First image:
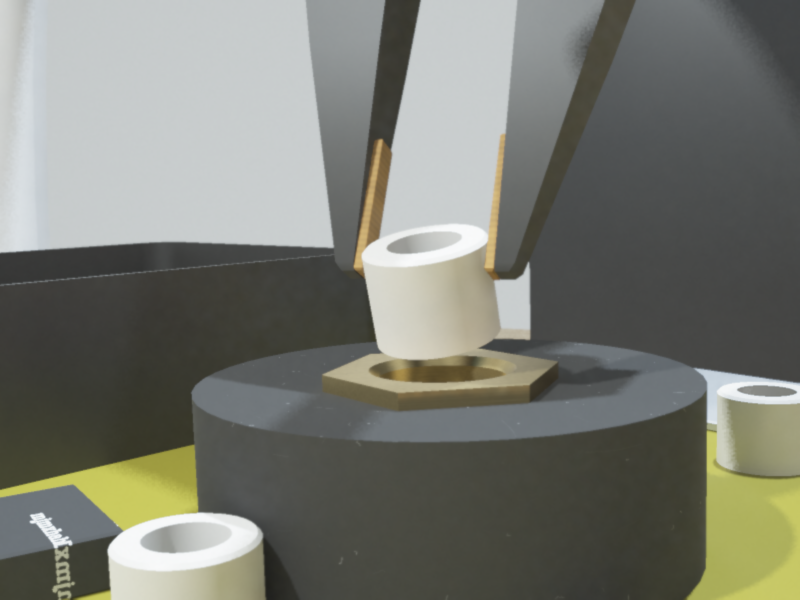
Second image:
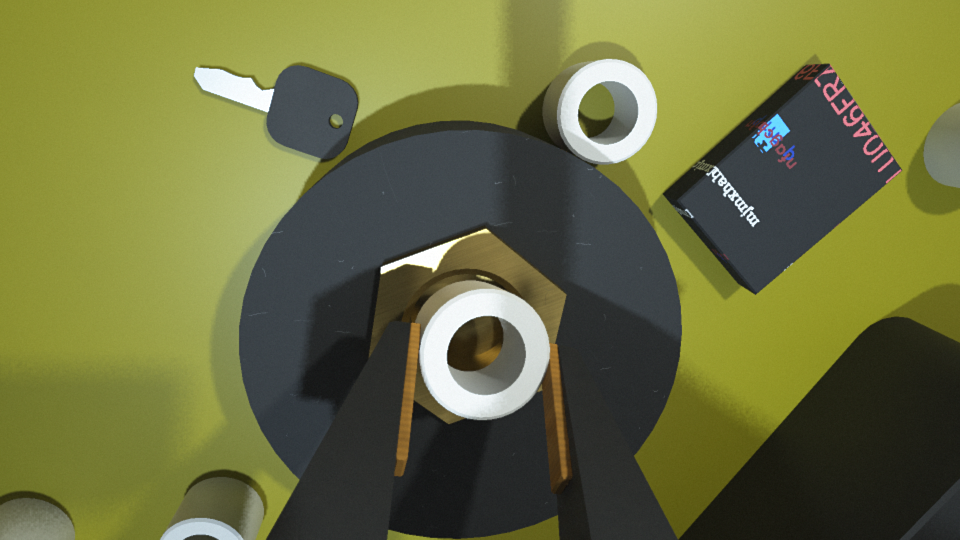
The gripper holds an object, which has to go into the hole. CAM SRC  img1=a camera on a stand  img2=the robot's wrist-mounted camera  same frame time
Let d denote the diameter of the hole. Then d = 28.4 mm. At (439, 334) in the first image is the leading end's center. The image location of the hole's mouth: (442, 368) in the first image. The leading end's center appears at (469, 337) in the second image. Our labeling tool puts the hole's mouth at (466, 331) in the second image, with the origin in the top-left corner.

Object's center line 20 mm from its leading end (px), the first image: (424, 246)
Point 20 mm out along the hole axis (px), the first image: (440, 277)
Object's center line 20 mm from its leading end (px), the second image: (485, 354)
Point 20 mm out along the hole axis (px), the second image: (472, 366)
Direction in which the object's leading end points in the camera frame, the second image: [-0.18, -0.06, 0.98]
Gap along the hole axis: 7.7 mm
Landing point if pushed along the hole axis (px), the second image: (467, 325)
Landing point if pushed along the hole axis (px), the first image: (439, 369)

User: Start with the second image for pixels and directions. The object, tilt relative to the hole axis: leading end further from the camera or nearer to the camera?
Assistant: Further

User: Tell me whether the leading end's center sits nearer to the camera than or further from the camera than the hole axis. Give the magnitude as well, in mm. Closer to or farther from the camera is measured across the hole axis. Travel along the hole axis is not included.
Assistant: Nearer, 1.5 mm

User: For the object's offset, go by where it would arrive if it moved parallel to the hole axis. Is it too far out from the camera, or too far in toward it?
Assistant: Too far in toward the camera, 1.5 mm.

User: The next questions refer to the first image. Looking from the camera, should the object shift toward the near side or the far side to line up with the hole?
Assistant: Far side

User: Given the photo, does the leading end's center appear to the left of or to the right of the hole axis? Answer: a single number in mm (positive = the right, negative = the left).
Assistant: -0.5
